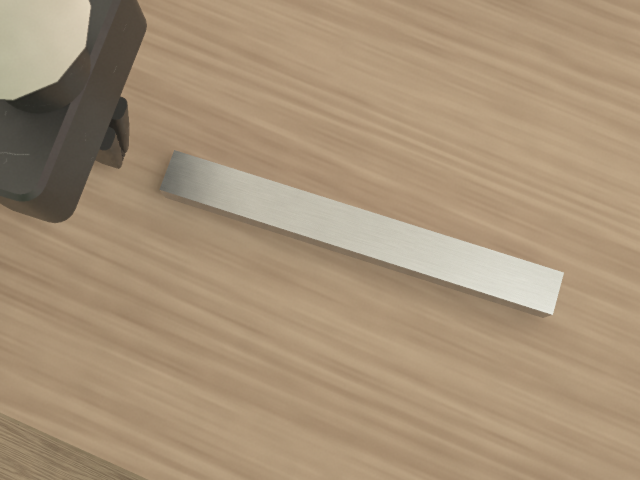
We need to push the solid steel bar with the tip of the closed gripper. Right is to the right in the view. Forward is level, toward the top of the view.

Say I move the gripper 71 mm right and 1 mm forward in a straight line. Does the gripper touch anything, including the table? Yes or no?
Yes
